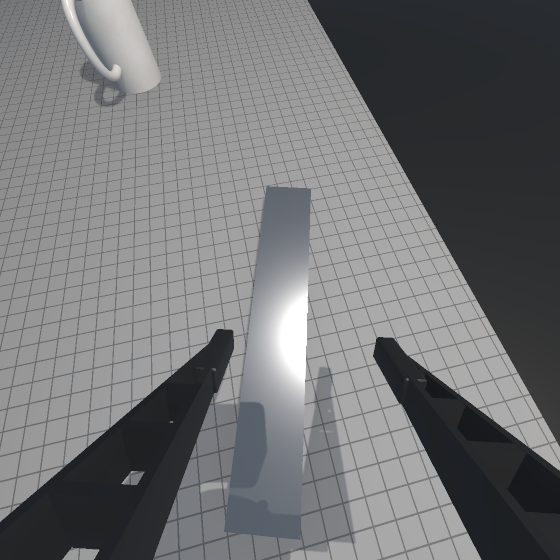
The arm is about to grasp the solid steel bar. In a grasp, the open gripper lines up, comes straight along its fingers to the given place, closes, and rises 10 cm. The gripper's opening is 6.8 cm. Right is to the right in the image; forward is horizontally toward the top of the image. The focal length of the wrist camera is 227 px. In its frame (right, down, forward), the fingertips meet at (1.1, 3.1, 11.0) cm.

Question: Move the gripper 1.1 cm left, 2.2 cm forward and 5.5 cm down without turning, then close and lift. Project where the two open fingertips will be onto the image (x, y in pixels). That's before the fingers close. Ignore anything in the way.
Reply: (236, 318) and (327, 323)

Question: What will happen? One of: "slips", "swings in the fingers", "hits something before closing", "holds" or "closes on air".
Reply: closes on air

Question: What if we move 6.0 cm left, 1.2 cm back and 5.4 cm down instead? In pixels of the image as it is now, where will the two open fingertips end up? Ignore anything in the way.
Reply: (161, 367) and (259, 373)

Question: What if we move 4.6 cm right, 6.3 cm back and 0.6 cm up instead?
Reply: (345, 515) and (538, 529)

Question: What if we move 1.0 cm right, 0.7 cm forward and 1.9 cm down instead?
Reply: (258, 332) and (377, 338)

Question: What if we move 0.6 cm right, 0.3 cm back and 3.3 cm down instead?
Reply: (254, 351) and (364, 356)

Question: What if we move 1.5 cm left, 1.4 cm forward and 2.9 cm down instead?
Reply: (221, 323) and (329, 328)

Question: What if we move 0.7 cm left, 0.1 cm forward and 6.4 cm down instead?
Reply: (241, 349) and (332, 354)
